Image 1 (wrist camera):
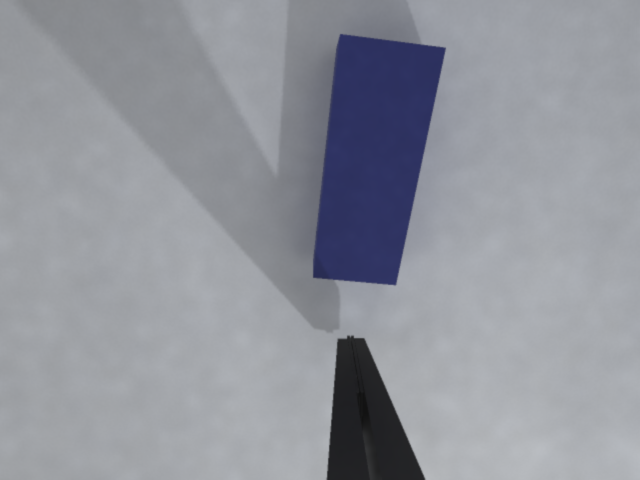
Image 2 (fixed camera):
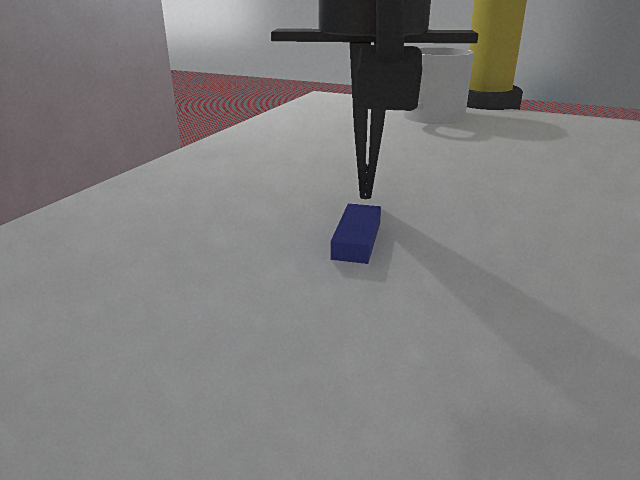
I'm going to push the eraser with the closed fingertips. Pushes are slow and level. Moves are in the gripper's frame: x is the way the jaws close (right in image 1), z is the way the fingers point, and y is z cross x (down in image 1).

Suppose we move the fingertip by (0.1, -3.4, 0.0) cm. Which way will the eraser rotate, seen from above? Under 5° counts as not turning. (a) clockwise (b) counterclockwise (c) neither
c
